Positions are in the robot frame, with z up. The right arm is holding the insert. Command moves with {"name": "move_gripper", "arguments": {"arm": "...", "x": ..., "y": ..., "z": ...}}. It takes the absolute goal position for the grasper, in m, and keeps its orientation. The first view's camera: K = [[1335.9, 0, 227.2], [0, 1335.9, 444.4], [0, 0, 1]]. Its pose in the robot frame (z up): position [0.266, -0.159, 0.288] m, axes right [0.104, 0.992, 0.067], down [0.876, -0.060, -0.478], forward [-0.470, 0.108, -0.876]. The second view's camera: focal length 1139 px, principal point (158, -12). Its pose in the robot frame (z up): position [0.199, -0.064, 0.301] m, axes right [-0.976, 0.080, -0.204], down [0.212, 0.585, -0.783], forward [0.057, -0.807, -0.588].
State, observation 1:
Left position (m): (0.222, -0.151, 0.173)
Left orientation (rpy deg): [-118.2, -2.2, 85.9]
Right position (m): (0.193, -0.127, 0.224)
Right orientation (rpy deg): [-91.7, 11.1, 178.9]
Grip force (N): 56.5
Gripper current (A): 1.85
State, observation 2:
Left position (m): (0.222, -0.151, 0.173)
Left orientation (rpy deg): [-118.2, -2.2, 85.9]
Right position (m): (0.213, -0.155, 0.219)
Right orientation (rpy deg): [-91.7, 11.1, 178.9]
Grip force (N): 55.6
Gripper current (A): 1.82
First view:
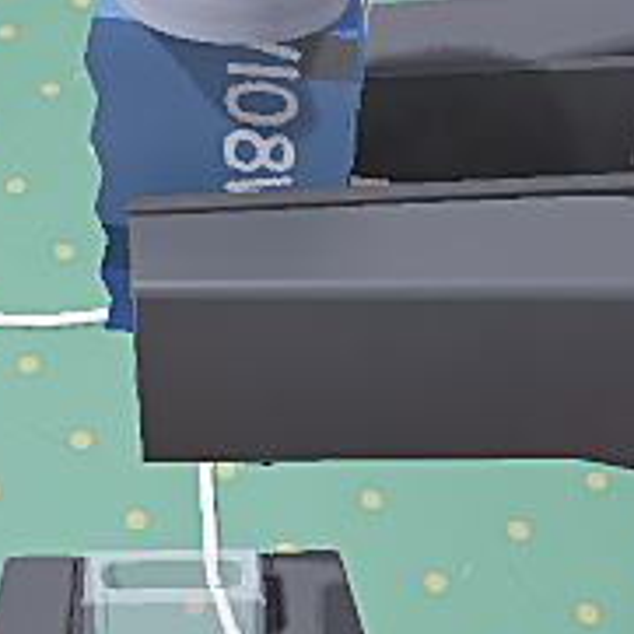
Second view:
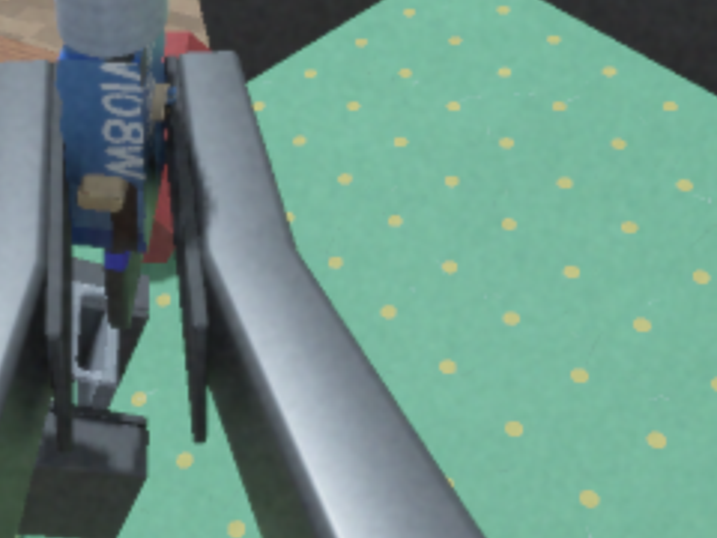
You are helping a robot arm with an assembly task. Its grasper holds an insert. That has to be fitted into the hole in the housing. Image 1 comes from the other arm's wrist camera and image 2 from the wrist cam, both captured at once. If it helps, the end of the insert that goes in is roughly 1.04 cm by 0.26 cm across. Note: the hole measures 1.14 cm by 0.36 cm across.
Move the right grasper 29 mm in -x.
{"name": "move_gripper", "arguments": {"arm": "right", "x": 0.184, "y": -0.155, "z": 0.219}}
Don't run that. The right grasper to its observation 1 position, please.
{"name": "move_gripper", "arguments": {"arm": "right", "x": 0.193, "y": -0.127, "z": 0.224}}
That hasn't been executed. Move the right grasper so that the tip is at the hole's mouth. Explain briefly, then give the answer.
Now at (0.213, -0.155, 0.219)
Move by (0.006, -0.004, -0.009)
x: 0.213 + 0.006 = 0.219
y: -0.155 - 0.004 = -0.159
z: 0.219 - 0.009 = 0.210
Answer: {"name": "move_gripper", "arguments": {"arm": "right", "x": 0.219, "y": -0.159, "z": 0.210}}
